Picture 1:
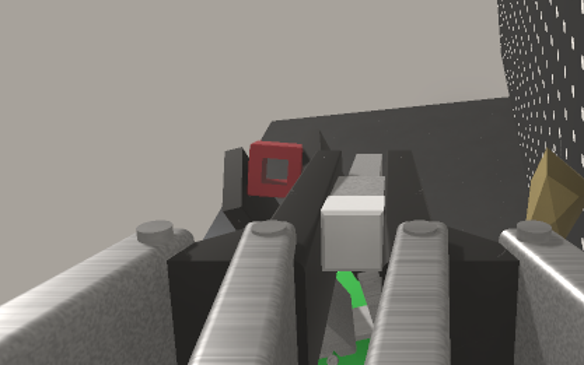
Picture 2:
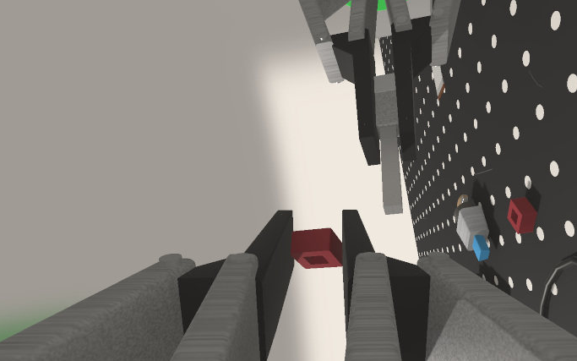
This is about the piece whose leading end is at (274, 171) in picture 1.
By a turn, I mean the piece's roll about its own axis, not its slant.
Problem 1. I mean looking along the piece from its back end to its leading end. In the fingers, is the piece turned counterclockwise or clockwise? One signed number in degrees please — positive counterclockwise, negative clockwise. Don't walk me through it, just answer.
+19

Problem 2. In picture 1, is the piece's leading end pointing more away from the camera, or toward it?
toward

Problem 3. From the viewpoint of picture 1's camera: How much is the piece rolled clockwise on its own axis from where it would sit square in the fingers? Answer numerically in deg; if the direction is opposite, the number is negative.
+19
